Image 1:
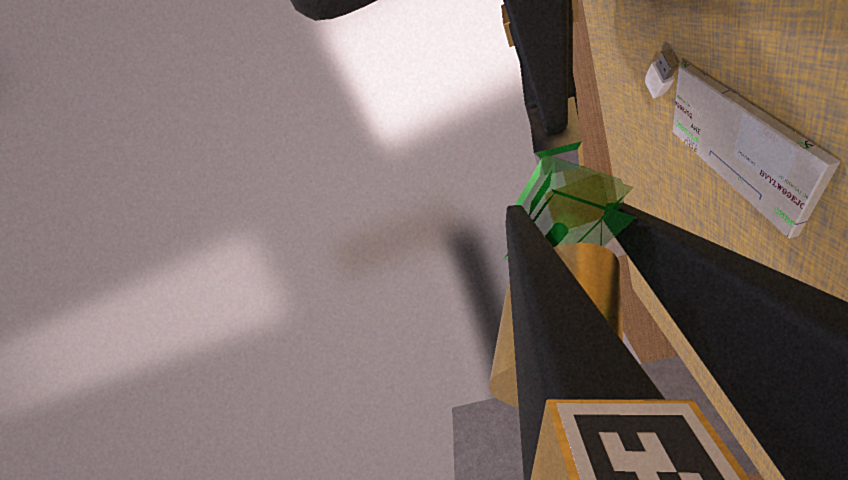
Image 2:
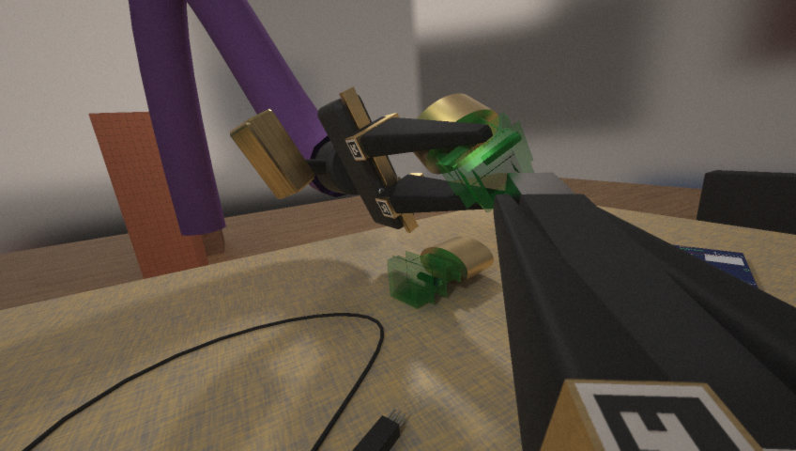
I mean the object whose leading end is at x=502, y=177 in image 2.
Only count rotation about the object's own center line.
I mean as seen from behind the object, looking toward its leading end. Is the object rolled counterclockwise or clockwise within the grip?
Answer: clockwise

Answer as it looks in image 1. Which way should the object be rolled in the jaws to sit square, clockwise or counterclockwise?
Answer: counterclockwise

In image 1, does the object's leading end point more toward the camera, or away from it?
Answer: away
